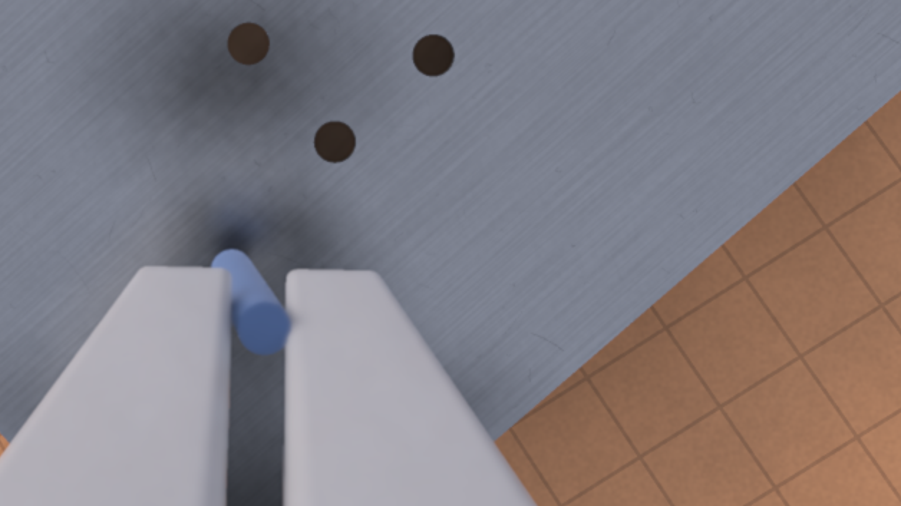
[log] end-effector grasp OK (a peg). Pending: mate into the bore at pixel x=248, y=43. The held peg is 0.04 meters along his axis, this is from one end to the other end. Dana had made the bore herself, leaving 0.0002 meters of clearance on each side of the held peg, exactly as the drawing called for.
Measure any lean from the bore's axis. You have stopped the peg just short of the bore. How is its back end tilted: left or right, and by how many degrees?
Right, 4°
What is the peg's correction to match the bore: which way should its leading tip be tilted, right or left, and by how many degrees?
Right, 4 degrees
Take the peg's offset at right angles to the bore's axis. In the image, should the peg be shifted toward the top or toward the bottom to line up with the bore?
Toward the top
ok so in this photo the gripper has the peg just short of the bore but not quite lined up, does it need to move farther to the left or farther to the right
farther to the right
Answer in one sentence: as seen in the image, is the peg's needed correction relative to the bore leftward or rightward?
Its needed correction is rightward.
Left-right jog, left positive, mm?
-2 mm
